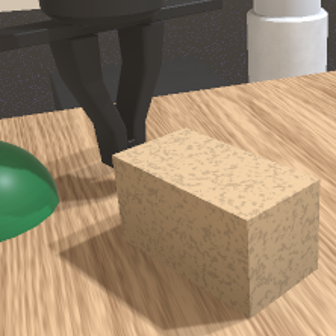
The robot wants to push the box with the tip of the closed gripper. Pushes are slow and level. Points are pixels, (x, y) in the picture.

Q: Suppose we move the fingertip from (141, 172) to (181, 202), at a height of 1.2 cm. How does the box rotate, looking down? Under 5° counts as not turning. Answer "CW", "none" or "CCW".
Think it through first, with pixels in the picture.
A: In the picture, it goes mostly right.
The center of mass is at (214, 211). Projected to the push's height, it's at (215, 228).
The push's line passes through the center of mass.
Pushing right, through the center of mass, slides it with almost no turn.
Answer: none
